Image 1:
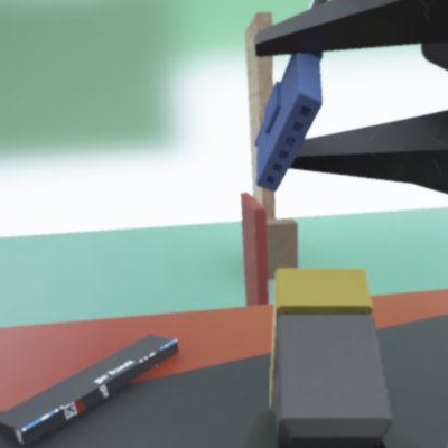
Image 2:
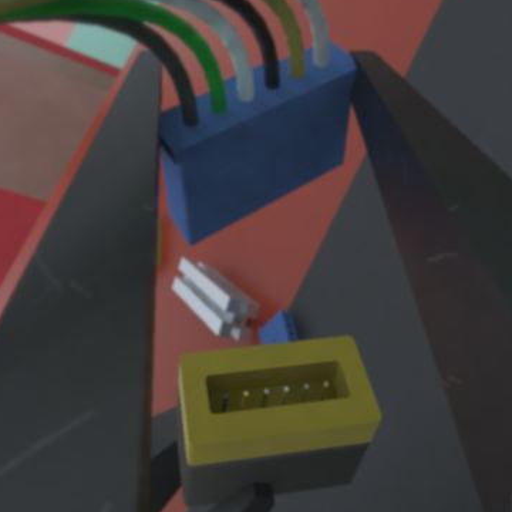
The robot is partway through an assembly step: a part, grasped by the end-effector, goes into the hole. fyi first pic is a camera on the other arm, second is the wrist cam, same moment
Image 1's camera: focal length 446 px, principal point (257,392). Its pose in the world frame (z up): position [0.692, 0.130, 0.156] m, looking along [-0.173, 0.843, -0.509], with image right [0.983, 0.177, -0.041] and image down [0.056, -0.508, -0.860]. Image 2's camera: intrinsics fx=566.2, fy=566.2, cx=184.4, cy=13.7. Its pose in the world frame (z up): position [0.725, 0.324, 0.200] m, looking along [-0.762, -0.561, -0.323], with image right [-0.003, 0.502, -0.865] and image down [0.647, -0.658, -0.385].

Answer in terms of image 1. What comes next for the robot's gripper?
Swing the part's tail end 6 deg away from the camera, pivoting on its leading end. Roll it 22 deg clockwise, as seen from its tail end. Shift the part 3 mm right and 9 mm away from the camera. Then slide it straight in.

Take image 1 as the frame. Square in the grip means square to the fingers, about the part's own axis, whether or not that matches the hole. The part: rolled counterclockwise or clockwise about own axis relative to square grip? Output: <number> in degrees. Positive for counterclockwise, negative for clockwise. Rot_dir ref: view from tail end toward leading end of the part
28
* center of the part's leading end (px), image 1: (286,148)
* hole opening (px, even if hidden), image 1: (310,335)
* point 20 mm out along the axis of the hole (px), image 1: (305,269)
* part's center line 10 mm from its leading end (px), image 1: (286,123)
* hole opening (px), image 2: (277,386)
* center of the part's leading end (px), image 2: (259,188)
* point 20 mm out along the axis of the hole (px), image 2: (290,332)
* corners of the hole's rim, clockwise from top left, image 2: (204,375), (339,360), (351,397), (210,414)
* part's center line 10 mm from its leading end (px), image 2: (259,142)
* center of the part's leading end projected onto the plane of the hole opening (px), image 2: (231,371)
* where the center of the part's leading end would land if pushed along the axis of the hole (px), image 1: (296,307)
